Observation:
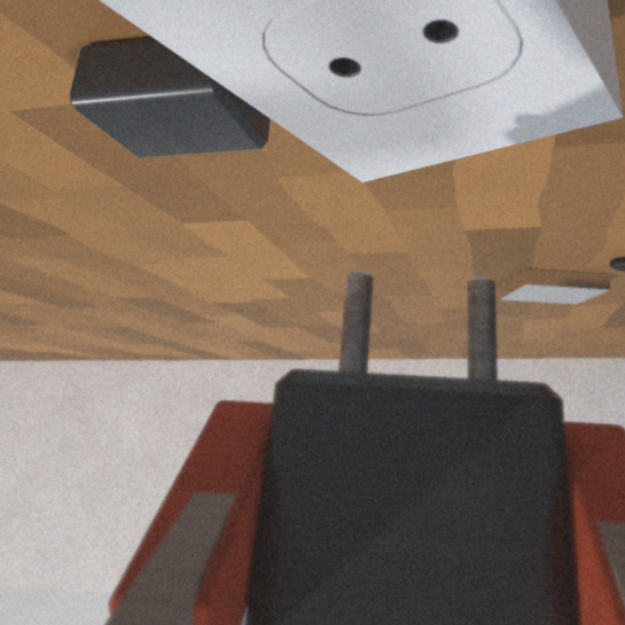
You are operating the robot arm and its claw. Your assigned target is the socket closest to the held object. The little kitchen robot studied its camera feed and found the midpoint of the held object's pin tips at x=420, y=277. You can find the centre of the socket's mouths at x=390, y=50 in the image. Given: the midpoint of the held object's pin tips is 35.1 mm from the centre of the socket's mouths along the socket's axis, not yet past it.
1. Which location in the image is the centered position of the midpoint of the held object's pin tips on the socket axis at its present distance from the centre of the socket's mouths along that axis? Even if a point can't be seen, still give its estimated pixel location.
x=376, y=249
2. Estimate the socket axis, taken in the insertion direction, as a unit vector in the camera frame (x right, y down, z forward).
[0.06, -0.89, 0.45]
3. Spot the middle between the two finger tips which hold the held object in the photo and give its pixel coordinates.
x=414, y=456
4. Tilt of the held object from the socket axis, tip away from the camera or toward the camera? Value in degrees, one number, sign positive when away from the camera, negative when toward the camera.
-2
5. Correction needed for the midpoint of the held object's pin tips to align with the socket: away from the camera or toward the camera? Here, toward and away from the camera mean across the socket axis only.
toward
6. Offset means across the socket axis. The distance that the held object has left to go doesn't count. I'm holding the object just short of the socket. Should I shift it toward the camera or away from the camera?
I should shift it toward the camera.
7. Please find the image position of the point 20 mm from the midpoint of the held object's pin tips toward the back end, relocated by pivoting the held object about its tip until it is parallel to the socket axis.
x=415, y=412
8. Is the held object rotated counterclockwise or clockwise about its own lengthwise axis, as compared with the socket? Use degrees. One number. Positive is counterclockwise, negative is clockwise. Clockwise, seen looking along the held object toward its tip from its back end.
-31
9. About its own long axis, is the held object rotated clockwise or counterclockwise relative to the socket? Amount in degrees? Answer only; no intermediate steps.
31° clockwise
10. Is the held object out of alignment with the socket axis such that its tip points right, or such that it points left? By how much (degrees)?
0°
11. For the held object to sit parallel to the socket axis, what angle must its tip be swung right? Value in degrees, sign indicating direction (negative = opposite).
0
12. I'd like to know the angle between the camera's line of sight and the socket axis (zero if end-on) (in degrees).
52
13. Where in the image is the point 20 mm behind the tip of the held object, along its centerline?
x=415, y=412
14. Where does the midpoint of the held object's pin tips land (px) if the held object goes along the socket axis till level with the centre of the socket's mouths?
x=426, y=91
